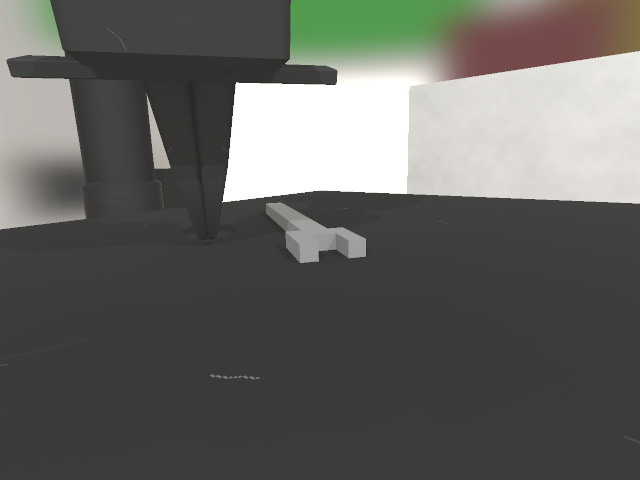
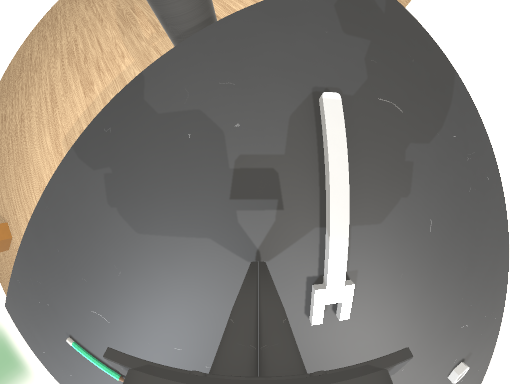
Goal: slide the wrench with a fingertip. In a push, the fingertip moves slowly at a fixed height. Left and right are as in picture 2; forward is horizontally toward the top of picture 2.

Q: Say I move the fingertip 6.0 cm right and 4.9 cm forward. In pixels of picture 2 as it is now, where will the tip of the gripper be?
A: [352, 185]

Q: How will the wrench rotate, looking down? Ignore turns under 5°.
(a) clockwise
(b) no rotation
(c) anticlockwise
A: a

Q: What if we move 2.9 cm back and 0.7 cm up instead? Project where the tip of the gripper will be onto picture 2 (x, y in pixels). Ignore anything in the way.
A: [258, 308]

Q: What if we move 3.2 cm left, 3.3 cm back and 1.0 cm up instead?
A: [207, 313]

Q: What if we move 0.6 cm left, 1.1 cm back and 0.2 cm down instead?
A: [249, 279]
